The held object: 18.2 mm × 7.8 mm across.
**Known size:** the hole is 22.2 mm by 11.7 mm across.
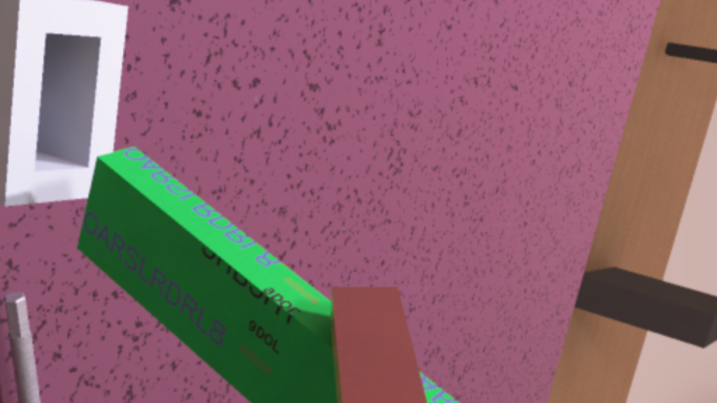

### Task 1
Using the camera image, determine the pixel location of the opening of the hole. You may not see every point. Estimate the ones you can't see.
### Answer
(68, 103)

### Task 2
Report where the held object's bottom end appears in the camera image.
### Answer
(103, 196)

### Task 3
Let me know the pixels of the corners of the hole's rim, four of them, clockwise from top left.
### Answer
(45, 32), (101, 36), (88, 167), (34, 171)

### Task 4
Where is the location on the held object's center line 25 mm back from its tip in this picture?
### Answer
(208, 285)

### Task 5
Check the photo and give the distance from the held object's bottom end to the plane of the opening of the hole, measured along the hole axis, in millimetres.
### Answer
9.0

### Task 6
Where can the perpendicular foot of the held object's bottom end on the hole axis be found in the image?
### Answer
(106, 114)

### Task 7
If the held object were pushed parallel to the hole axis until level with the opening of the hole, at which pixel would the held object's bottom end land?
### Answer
(66, 183)

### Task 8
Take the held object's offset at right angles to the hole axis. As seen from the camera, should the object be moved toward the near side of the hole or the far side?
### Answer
near

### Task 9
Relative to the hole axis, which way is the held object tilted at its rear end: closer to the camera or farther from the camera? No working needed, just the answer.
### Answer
farther

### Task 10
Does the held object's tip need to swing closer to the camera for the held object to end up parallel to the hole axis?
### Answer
no

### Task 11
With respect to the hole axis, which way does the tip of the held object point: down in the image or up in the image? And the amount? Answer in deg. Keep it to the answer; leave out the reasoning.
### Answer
18 degrees up

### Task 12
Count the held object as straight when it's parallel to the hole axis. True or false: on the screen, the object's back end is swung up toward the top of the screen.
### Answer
False

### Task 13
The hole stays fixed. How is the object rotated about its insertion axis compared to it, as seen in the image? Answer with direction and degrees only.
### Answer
counterclockwise 10 degrees

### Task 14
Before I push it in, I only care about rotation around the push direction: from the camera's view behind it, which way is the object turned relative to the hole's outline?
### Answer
Counterclockwise

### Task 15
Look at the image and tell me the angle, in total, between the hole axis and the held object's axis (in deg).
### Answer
19
